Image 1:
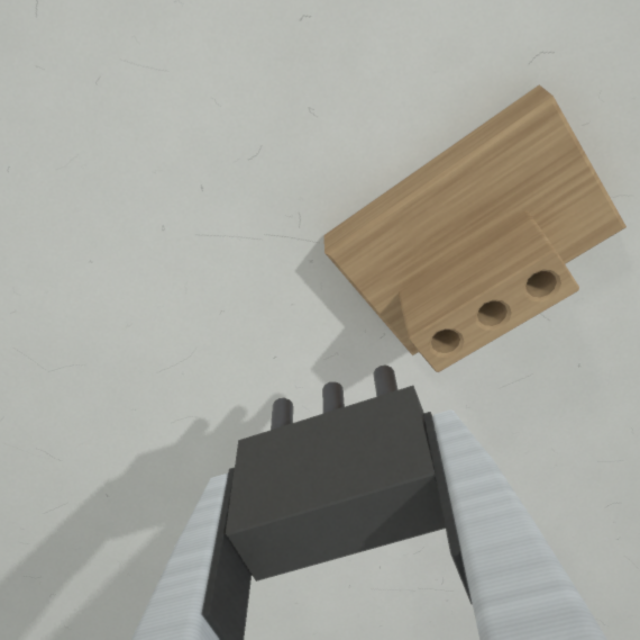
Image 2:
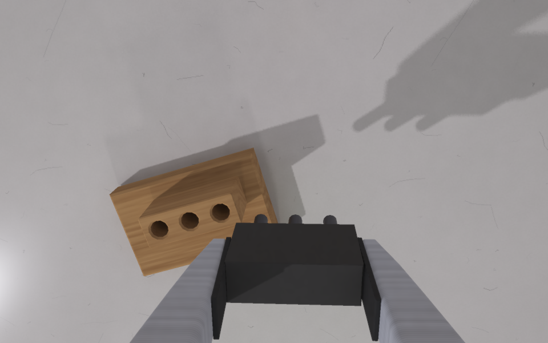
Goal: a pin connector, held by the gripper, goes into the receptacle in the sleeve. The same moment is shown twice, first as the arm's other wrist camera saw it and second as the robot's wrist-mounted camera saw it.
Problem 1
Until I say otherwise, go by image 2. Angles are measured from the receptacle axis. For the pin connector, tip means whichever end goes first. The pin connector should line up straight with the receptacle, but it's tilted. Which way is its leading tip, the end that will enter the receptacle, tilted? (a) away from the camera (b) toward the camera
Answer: b
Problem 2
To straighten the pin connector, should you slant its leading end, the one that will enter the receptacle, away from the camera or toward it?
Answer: away
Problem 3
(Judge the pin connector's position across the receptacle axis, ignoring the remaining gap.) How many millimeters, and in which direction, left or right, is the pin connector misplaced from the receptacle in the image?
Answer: 36.3 mm, right
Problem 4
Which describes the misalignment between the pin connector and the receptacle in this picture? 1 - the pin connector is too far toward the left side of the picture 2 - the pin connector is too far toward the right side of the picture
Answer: 2
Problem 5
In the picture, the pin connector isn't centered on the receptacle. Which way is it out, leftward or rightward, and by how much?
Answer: Rightward, 36.3 mm
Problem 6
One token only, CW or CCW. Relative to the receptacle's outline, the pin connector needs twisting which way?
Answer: CCW
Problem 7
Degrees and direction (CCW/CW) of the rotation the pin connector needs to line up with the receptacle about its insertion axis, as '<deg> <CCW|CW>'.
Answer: 17 CCW
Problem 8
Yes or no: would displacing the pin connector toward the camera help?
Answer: No
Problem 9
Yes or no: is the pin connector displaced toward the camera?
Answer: Yes
